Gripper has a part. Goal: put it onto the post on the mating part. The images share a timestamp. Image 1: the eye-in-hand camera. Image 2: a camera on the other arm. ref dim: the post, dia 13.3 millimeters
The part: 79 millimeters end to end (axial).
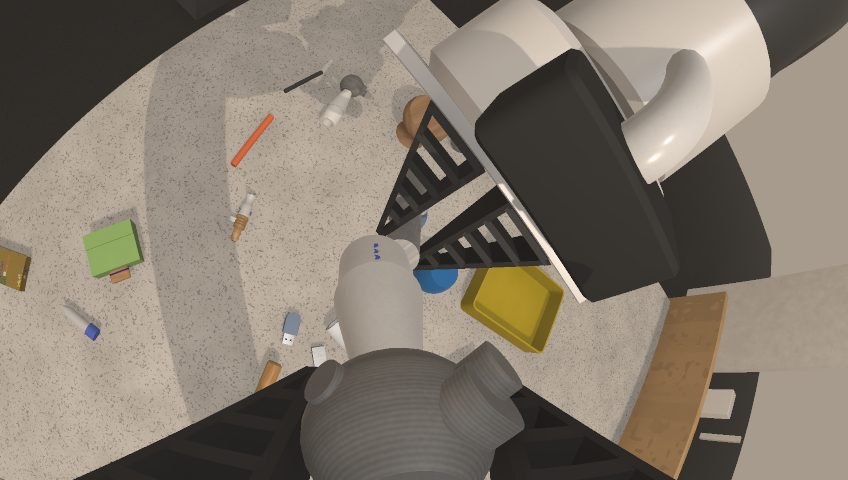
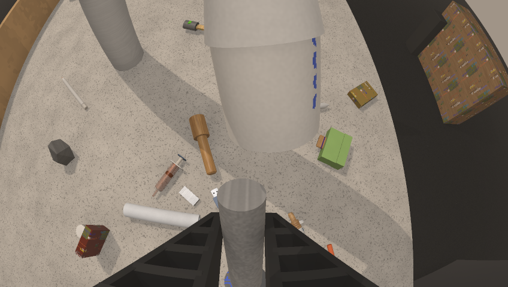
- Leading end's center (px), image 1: (374, 267)
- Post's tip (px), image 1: (400, 256)
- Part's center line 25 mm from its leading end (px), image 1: (379, 309)
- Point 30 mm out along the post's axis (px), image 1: (393, 297)
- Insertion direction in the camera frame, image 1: [0.01, -0.35, 0.94]
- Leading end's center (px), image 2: (273, 124)
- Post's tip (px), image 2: (241, 193)
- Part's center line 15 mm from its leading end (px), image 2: (267, 62)
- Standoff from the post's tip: 19.2 mm
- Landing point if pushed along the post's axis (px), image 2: (270, 187)
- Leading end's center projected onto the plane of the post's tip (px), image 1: (381, 244)
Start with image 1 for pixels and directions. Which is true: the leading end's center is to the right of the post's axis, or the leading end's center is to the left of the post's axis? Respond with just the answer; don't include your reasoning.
Left
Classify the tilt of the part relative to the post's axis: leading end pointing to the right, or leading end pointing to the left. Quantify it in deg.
10° left
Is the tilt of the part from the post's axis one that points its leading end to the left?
Yes
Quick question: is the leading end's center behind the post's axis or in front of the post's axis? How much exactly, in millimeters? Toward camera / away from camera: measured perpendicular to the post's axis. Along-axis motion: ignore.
2.8 mm in front
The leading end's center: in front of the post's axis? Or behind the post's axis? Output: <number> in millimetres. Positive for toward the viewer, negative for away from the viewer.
2.8
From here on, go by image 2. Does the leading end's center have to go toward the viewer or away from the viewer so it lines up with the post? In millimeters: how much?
2.6 mm toward
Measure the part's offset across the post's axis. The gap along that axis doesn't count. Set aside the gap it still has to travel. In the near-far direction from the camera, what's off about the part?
It's too far from the camera.
